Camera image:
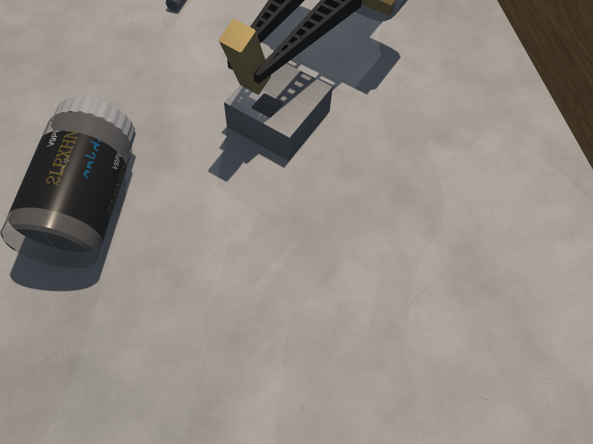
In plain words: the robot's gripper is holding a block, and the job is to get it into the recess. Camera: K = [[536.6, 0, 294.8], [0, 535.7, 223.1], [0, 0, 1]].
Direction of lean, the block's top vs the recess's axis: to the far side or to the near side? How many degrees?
near side, 17°
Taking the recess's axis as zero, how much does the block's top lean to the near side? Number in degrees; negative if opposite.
17
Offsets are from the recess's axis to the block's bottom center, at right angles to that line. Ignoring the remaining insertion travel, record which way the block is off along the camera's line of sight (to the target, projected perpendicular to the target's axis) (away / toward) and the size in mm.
Away, 3.1 mm
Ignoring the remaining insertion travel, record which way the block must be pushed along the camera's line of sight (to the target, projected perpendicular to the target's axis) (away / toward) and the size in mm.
Toward, 3.1 mm
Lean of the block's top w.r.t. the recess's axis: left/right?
left
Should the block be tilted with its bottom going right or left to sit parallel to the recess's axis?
left
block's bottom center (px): (255, 80)
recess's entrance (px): (267, 105)
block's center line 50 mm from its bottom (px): (238, 39)
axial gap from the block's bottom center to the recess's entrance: 21.3 mm
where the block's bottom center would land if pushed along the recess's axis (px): (256, 102)
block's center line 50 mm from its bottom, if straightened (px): (252, 17)
